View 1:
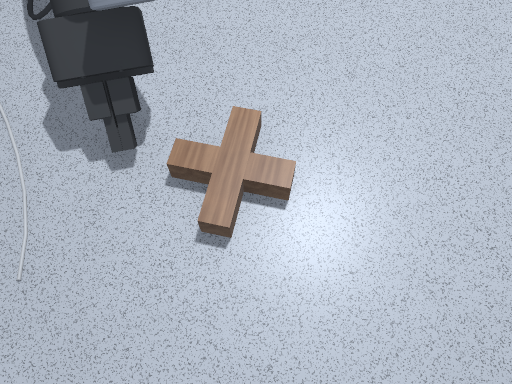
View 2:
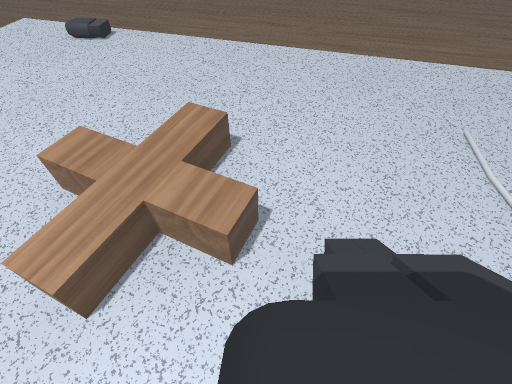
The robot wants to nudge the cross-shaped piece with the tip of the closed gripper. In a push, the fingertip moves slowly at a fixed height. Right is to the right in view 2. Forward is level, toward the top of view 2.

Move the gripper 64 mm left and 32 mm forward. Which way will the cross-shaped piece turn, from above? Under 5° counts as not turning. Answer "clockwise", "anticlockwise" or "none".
none
